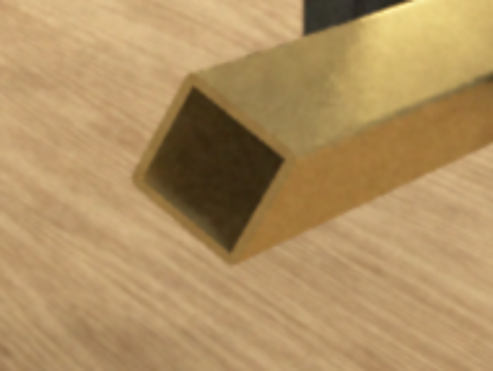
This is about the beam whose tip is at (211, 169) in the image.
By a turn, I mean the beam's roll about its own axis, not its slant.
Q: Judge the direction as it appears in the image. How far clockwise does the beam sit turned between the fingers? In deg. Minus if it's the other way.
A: 30
